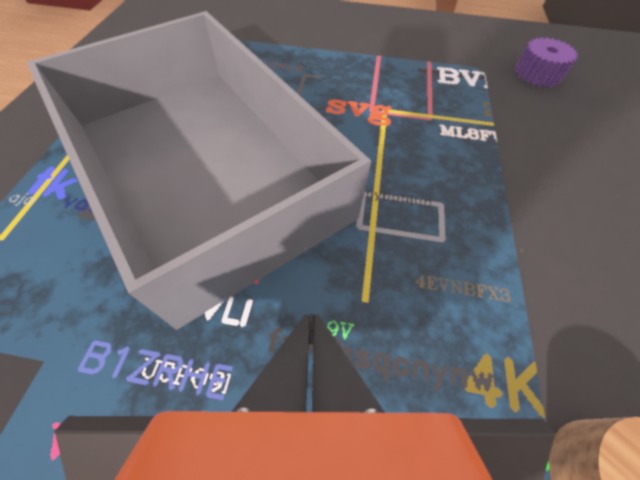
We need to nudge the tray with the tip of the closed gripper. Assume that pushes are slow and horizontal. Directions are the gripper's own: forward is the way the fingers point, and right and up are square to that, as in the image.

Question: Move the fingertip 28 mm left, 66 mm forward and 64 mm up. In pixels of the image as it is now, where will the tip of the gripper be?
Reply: (272, 185)

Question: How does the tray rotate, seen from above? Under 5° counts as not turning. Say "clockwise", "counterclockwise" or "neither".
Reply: counterclockwise

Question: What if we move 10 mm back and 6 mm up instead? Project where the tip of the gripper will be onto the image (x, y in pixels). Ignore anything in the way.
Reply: (311, 319)

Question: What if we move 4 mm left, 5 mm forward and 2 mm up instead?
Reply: (305, 311)
